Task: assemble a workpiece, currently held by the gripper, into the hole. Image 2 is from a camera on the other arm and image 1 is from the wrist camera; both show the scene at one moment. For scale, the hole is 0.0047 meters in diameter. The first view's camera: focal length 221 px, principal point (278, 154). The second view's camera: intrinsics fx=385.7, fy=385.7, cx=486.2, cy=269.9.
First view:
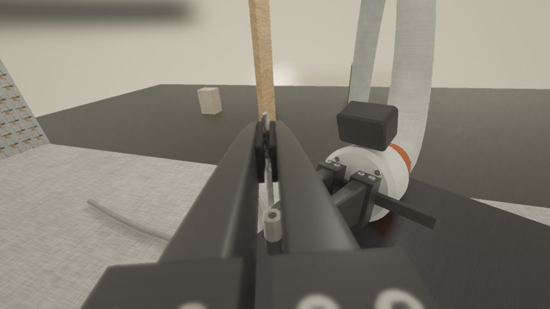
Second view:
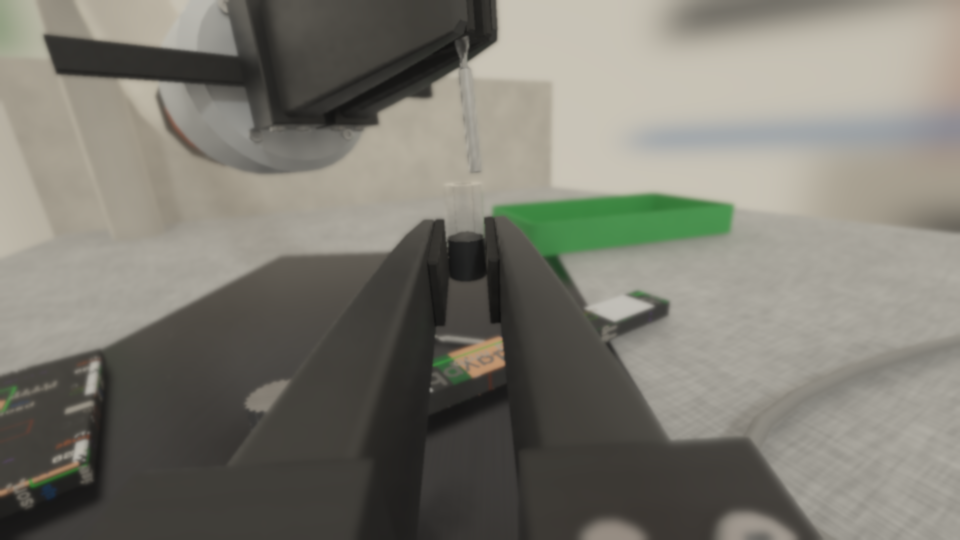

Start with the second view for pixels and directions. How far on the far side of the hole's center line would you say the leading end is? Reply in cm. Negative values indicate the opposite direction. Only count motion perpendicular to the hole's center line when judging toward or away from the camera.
-0.29
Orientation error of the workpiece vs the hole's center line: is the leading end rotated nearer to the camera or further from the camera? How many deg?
Nearer, 2.9 degrees
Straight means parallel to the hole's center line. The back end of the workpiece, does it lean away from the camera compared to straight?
Yes
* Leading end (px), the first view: (271, 205)
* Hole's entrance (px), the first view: (272, 215)
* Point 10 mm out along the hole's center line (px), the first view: (270, 199)
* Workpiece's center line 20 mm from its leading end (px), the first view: (269, 174)
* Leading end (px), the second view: (475, 172)
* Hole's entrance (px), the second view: (462, 183)
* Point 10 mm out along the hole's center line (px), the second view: (460, 140)
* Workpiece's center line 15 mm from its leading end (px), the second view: (468, 104)
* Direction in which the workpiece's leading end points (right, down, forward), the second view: [0.10, 0.96, 0.27]
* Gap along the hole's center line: 0.26 cm
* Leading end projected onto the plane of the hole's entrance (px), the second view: (476, 184)
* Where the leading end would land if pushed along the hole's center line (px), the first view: (271, 209)
